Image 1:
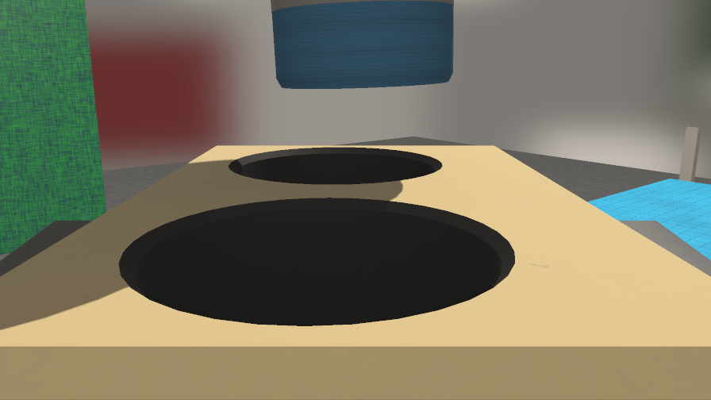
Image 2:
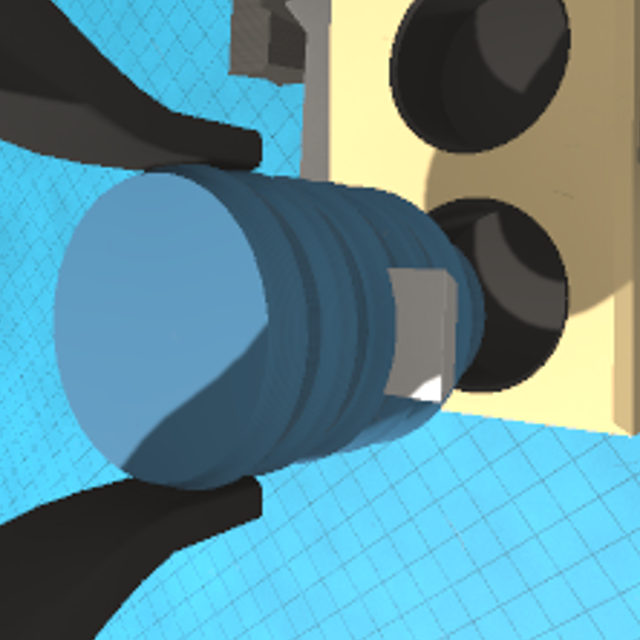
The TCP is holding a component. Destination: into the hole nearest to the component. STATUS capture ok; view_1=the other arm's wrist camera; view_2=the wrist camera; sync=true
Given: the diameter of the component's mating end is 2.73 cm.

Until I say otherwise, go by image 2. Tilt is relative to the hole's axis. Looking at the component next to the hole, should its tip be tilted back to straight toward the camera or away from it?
Its tip should be tilted back toward the camera.

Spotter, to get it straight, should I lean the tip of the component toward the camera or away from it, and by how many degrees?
Toward the camera, 2°

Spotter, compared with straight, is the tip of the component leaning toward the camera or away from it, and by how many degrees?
Away from the camera, 2°

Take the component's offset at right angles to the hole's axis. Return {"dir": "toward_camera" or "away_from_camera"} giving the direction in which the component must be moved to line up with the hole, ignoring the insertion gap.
{"dir": "toward_camera"}

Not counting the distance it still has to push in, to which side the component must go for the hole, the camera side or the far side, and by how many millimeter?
To the camera side, 4.7 mm.

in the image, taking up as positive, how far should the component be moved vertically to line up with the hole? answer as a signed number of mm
+2.1 mm

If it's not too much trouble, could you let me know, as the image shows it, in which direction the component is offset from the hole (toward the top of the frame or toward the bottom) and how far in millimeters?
Toward the bottom of the frame, 2.1 mm
